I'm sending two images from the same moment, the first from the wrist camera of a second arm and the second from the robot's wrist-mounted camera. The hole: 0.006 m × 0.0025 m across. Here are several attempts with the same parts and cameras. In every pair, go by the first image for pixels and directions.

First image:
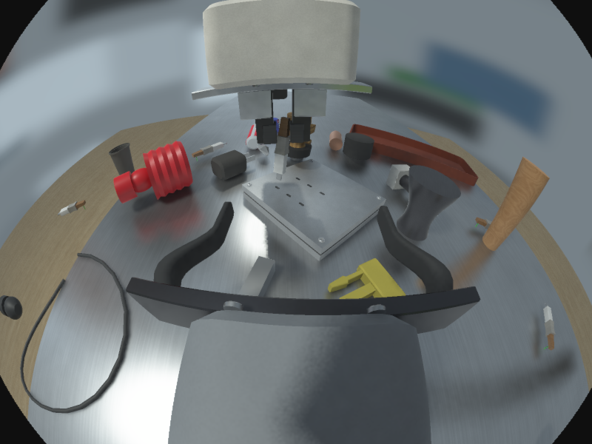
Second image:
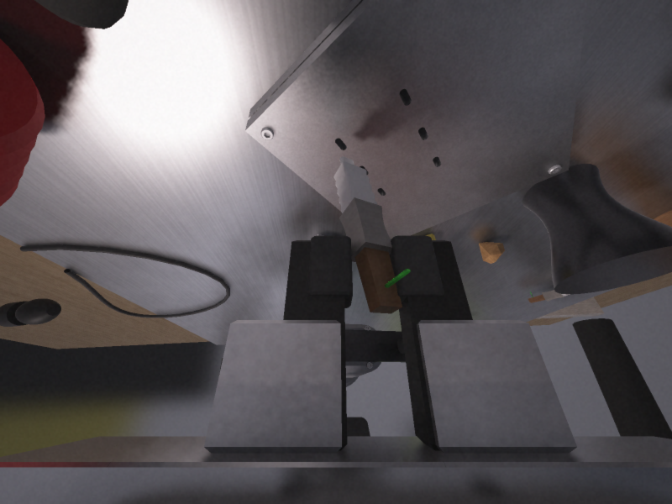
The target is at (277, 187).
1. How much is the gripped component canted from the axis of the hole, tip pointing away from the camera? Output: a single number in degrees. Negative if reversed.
-3
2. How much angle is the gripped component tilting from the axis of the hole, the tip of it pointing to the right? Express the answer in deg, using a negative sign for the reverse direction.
-5
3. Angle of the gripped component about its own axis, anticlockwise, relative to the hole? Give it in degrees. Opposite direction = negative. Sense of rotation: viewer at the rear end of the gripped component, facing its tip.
24
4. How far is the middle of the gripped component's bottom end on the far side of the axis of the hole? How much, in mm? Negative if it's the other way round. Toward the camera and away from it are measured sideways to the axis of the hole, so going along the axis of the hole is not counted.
-0.3
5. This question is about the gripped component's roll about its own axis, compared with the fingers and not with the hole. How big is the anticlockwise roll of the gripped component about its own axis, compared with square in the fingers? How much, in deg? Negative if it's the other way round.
-28
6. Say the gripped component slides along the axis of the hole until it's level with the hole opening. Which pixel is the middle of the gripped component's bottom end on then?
(278, 187)

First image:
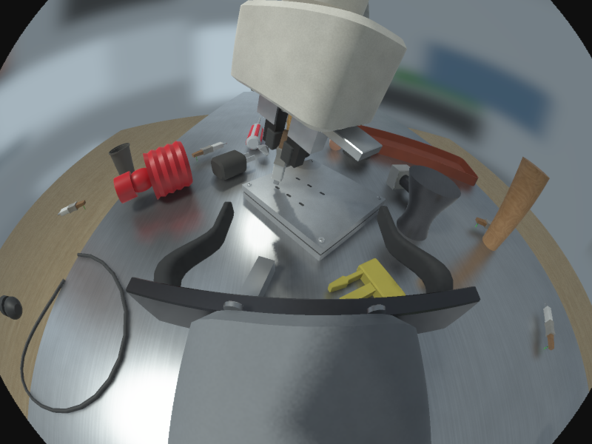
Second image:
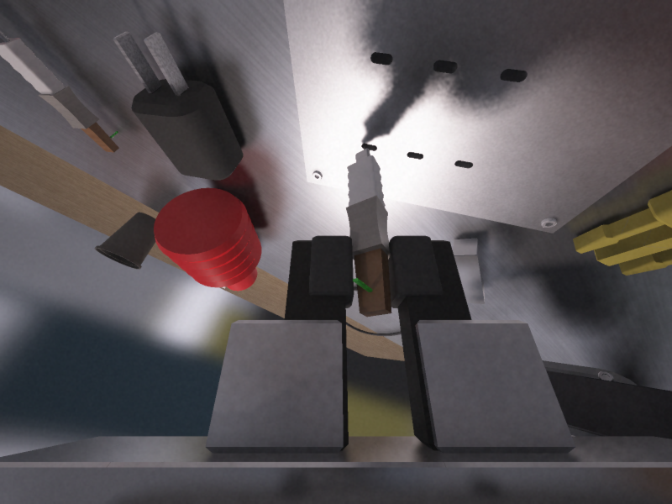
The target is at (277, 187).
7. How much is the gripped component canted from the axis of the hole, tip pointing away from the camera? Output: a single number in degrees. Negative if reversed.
13
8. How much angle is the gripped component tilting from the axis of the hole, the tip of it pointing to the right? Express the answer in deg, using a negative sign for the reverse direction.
-9
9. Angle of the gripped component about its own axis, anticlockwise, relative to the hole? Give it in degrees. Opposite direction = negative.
31
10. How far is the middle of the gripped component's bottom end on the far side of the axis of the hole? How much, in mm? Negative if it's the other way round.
1.2
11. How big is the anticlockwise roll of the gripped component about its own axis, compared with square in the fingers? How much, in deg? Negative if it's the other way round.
31
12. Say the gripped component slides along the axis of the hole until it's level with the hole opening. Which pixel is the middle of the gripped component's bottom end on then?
(275, 186)

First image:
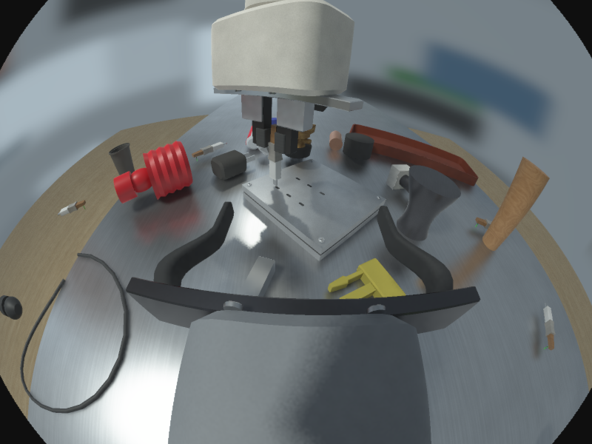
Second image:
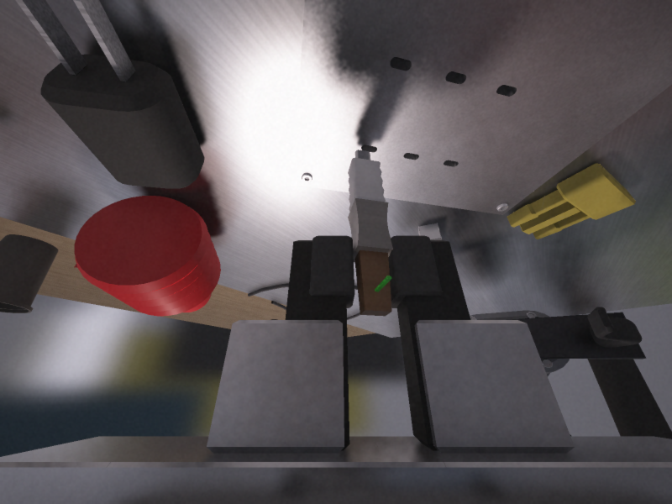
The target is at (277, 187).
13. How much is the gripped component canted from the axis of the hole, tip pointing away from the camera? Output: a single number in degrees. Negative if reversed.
0
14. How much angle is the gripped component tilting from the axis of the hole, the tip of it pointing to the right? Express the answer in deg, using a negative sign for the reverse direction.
0
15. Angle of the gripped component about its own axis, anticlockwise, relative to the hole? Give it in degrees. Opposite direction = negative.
1
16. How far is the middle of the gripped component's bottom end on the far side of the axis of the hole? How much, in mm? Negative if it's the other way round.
1.8
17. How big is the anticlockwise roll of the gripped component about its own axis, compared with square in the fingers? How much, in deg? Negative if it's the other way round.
-11
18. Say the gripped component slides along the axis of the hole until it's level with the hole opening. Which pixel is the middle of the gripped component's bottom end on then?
(275, 186)

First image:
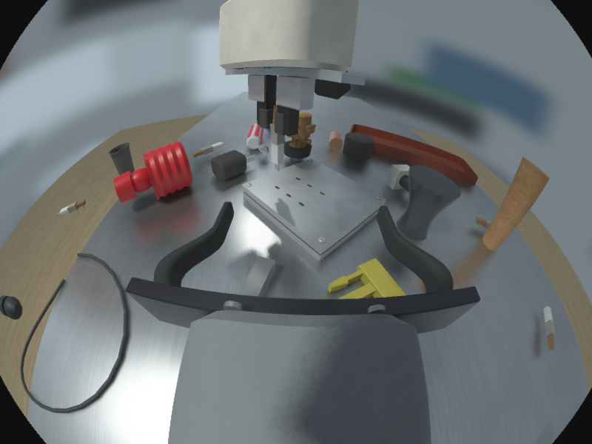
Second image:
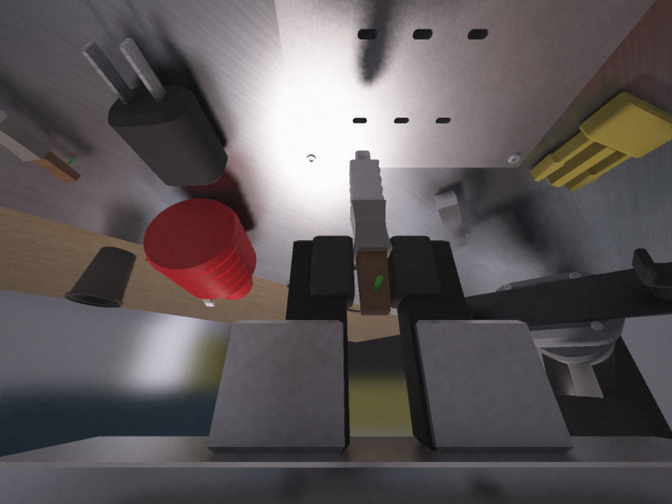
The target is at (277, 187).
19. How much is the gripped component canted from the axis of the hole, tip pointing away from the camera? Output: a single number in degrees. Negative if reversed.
0
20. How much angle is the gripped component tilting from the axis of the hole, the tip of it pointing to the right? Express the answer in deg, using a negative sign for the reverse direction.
0
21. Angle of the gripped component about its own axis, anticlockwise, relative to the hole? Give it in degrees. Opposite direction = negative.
0
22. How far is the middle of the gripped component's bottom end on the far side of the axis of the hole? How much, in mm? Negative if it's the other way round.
0.0
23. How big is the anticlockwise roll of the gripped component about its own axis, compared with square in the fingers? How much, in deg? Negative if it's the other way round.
0
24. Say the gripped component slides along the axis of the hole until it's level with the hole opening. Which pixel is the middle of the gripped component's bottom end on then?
(277, 187)

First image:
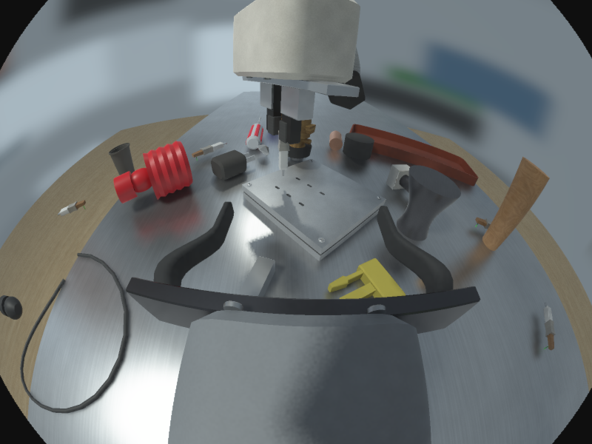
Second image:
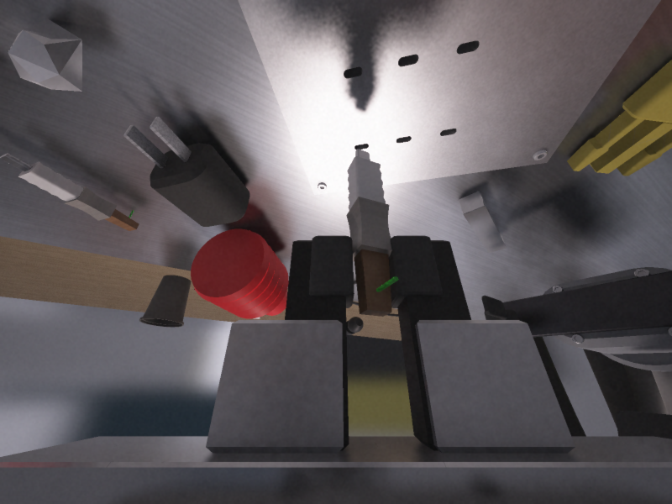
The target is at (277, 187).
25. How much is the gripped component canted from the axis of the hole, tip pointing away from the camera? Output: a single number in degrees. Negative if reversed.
0
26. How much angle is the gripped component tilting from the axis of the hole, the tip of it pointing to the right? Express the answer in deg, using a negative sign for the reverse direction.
0
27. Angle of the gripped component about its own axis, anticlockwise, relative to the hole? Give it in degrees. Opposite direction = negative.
-31
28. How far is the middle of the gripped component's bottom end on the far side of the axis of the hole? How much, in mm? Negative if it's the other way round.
3.8
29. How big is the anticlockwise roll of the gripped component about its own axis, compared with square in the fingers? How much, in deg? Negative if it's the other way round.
-20
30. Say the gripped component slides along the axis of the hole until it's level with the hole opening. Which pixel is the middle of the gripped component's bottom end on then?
(282, 185)

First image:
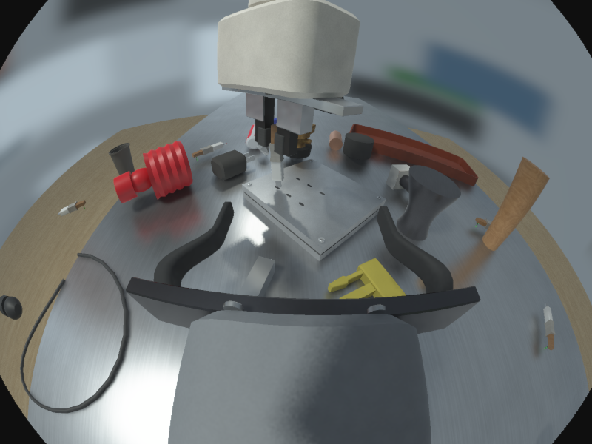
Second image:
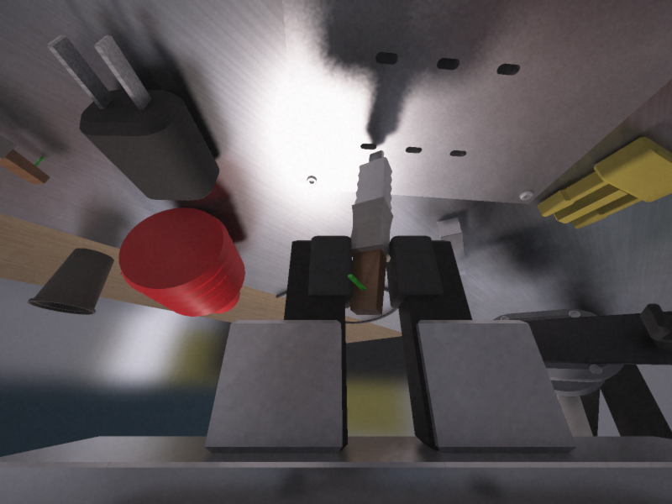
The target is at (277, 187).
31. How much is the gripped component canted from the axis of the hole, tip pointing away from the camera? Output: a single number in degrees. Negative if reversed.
-4
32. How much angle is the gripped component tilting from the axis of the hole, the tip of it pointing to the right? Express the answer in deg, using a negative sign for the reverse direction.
3
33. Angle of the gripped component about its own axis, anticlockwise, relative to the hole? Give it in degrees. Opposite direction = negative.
32
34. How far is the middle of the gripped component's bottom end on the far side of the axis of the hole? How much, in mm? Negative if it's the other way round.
-2.7
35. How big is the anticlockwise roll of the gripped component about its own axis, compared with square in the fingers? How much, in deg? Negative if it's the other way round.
29
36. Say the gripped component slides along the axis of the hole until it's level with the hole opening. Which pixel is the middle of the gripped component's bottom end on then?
(278, 189)
